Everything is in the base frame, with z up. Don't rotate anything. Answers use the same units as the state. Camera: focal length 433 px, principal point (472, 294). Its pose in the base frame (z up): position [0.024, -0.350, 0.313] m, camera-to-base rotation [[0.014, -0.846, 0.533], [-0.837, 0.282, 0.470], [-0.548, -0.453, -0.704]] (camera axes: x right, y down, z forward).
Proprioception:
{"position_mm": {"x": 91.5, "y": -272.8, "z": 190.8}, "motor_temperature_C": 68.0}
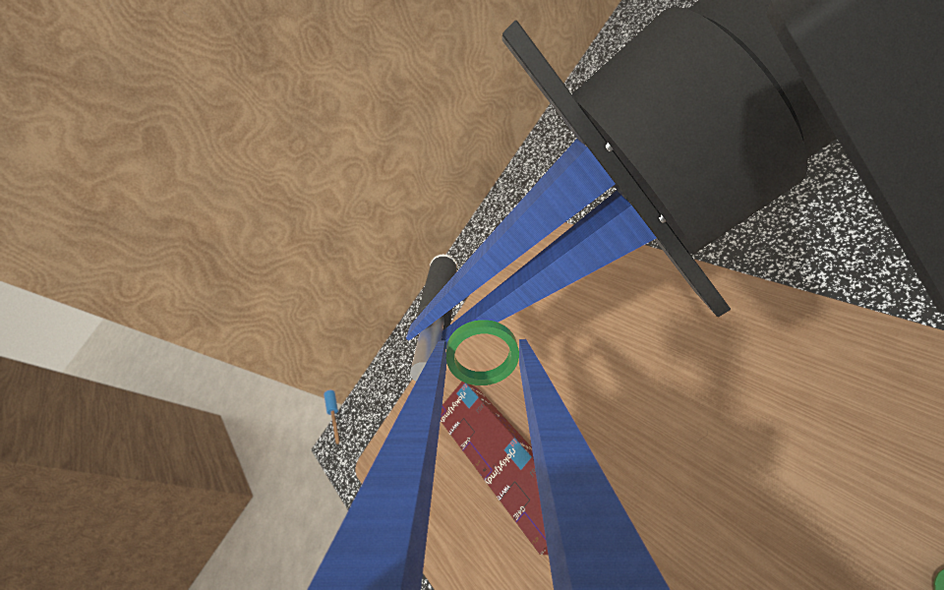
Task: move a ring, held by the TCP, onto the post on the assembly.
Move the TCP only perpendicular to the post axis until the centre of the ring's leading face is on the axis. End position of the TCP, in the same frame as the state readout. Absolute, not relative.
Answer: {"x": 84.2, "y": -247.4, "z": 193.8}
